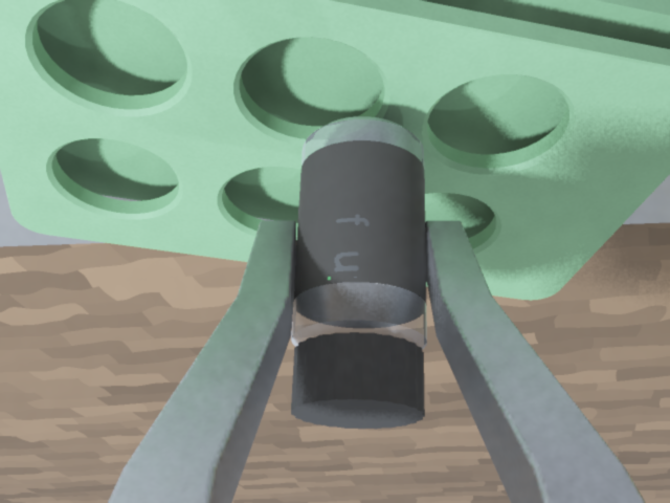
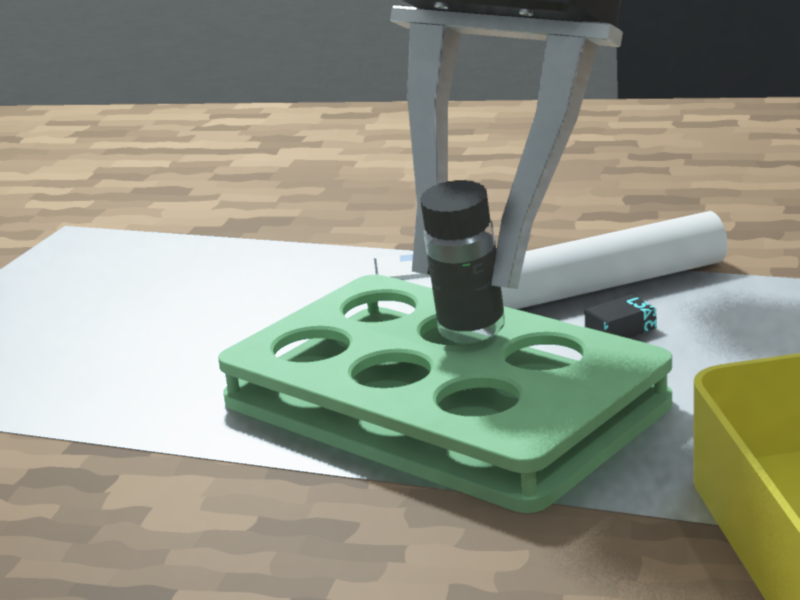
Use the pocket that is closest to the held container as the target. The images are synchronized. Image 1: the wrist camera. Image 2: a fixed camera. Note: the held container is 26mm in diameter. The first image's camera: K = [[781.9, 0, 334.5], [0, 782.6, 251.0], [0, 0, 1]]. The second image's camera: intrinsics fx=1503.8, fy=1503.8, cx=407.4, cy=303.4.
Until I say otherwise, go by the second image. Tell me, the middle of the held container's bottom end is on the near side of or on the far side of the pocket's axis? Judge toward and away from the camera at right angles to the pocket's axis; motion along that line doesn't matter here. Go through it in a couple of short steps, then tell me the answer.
The second image: leading end at (472, 328), pocket at (457, 326)
The first image: leading end at (363, 145), pocket at (311, 96)
Let g be the gap along the axis, d the offset away from the second image's camera, and s the offset to the right in the second image
s ≈ 5.7 mm
In the second image it looks -0.9 mm out along the axis: 0.9 g + 0.43 d = -0.9
In the first image it looks 9.5 mm out along the axis: 0.73 g - 0.58 d - 0.36 s = 9.5
Solving: g = 5.3 mm, d = -13.2 mm
=> near side
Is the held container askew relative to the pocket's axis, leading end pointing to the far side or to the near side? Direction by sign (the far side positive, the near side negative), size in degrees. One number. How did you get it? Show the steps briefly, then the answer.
If it were straight, the held container would be seen about 65° from end-on
It's seen about 58° from end-on
Its rear end leans 65 - 58 = 7° to the near side, so its leading end points to the far side
=> 7
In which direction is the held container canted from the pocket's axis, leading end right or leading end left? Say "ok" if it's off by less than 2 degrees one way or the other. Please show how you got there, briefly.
Leading end at (472, 328)
50 mm back along its center line: (456, 214)
If it were straight, that would be at (463, 207)
The difference has a component of 8.2 px left
At about 2.7 px/mm, that's 8.2 / 2.7 = 3.0 mm
Its rear end leans asin(3.0 / 50) = 3° that way, so its leading end points right
=> right
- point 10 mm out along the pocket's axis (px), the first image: (309, 133)
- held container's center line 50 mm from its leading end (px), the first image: (358, 372)
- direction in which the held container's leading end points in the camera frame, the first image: [0.03, -0.91, 0.41]
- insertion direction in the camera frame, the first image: [0.03, -0.85, 0.53]
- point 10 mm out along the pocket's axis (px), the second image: (455, 304)
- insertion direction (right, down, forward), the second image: [0.08, 0.91, 0.41]
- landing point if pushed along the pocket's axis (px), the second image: (473, 340)
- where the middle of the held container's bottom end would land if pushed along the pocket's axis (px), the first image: (363, 126)
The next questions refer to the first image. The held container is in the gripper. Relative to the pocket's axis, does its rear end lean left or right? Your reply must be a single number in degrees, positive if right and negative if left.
0
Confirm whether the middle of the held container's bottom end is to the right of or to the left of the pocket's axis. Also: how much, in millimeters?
right, 11.3 mm
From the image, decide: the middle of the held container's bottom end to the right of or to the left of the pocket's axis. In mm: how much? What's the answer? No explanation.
right, 11.3 mm
